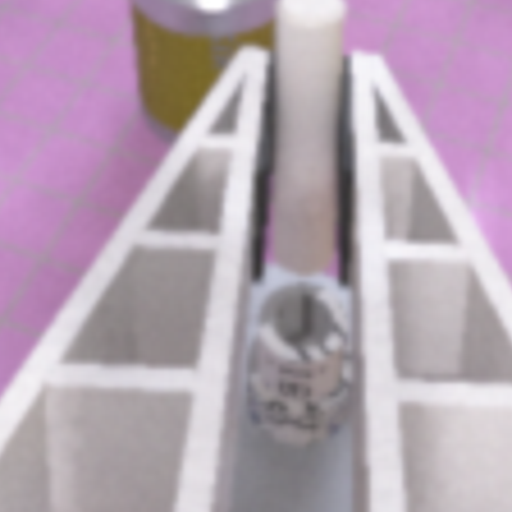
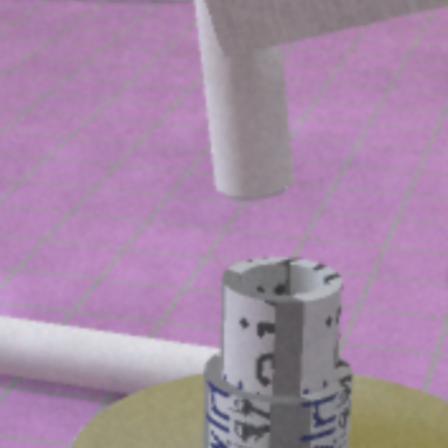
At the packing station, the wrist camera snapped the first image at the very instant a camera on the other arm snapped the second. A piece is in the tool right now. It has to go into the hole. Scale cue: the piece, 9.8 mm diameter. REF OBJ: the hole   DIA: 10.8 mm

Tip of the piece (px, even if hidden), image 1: [303, 257]
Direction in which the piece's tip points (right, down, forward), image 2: [0.09, 0.92, 0.39]
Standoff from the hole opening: 12 mm

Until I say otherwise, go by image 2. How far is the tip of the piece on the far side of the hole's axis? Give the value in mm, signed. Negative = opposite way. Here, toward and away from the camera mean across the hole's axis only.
-1

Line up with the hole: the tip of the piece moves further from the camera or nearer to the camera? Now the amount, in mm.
1 mm further
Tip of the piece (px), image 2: [255, 189]

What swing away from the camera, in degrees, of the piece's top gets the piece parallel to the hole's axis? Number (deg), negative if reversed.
2
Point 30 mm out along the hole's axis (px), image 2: [291, 51]
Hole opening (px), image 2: [282, 278]
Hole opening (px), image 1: [303, 320]

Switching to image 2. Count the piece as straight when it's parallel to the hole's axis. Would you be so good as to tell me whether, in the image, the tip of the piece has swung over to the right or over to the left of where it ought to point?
It has swung 7° over to the right.

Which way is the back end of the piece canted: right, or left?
It's canted left.
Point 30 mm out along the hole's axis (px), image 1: [308, 209]
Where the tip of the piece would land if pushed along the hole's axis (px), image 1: [301, 301]

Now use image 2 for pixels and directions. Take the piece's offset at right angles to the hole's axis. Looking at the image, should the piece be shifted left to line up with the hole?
No

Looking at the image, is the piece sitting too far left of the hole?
Yes
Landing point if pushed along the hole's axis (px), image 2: [252, 280]
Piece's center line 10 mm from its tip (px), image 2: [247, 113]

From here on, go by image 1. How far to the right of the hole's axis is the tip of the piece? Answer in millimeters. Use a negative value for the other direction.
0
